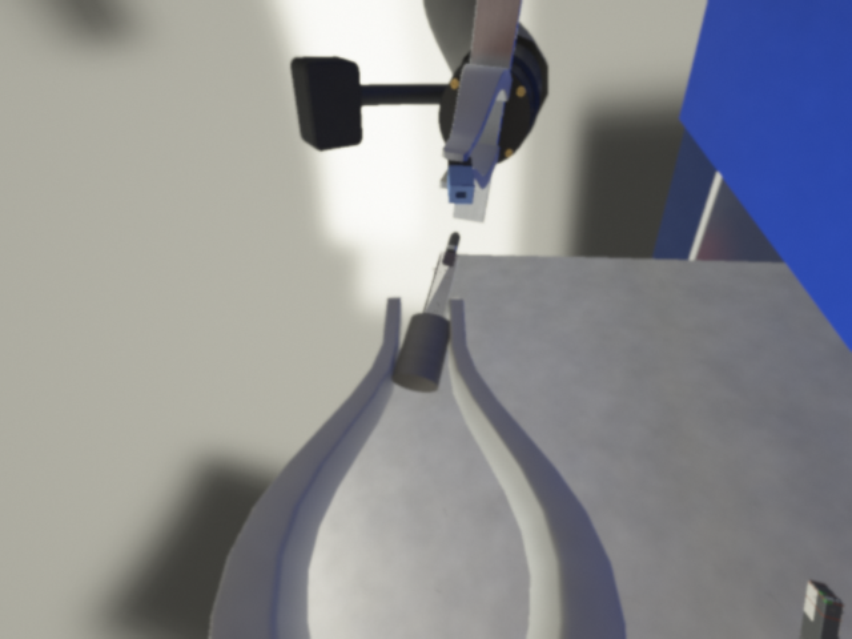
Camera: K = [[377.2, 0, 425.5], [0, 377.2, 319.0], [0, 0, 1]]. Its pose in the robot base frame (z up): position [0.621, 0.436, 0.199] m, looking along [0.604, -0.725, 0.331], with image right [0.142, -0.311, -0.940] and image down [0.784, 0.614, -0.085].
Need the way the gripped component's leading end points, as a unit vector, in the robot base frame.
[-0.18, -0.98, 0.06]
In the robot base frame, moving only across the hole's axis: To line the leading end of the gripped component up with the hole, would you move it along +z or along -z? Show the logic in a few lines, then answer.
Move right ≈ 2.8 mm, along [0.02, -0.27, -0.96]
Move farther from the camera ≈ 1.3 mm, along [0.98, -0.21, 0.08]
z: 2.8 × -0.96 + 1.3 × 0.08 = -2.6 mm
=> -z
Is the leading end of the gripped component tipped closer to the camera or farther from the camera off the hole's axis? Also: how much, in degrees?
2° farther
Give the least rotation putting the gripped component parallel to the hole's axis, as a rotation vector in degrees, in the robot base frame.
[-11, 2, -3]
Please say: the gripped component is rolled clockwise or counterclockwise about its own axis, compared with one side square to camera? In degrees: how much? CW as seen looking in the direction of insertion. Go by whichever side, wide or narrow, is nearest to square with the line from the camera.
Can't tell exactly from this view: somewhere between 14° clockwise and 21° counterclockwise. I'd look again from closer, or from another side.
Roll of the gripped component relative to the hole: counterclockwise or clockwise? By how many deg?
Hard to tell from this view: somewhere between 6° clockwise and 29° counterclockwise. A closer look or another angle would help.
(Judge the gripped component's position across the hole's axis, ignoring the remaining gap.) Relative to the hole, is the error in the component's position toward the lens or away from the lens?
Toward the lens
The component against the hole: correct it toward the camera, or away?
away
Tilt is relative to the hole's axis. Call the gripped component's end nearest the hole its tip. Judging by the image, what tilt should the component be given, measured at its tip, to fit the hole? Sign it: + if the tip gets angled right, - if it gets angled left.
-12°
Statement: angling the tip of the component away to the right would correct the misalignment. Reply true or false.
false
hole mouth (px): (461, 195)
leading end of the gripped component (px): (456, 232)
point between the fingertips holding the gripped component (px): (425, 305)
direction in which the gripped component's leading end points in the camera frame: [0.22, -0.75, 0.62]
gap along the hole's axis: 25.1 mm
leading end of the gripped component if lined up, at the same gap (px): (464, 234)
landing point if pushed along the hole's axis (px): (453, 192)
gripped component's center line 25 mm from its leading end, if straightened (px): (459, 282)
